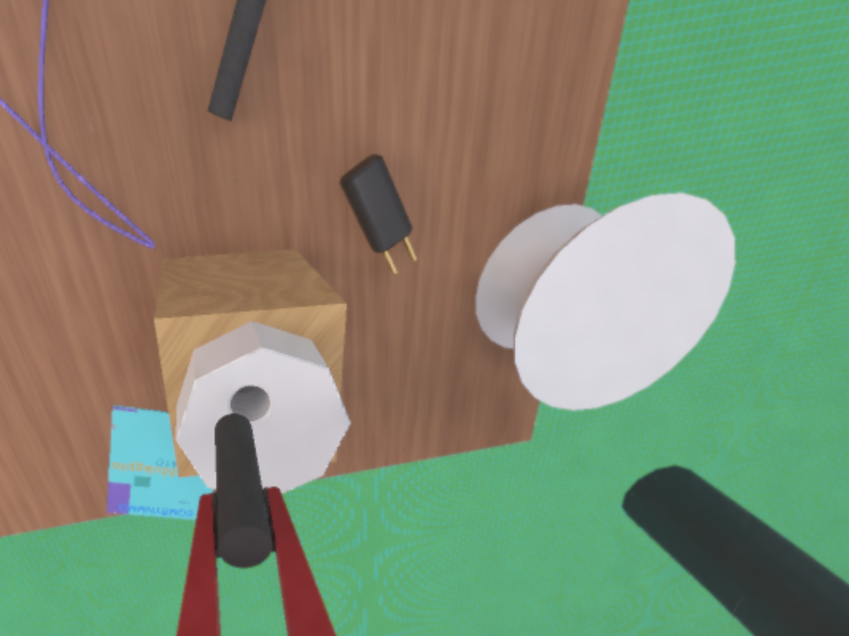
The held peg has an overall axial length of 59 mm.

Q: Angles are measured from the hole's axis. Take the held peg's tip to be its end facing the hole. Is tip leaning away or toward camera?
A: away

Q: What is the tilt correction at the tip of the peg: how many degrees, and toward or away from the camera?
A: 3° toward the camera

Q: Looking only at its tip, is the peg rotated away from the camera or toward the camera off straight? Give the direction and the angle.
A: Away from the camera, 3°

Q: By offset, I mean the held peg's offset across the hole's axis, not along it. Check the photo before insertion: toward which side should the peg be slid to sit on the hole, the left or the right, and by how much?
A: The right, 7.8 mm

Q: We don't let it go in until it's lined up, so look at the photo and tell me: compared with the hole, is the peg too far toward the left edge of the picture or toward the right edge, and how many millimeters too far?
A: Toward the left edge, 7.8 mm

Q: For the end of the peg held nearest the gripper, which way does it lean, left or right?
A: left

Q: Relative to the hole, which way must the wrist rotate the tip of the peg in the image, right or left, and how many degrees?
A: Left, 2 degrees

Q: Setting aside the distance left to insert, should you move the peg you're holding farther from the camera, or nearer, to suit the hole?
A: Farther
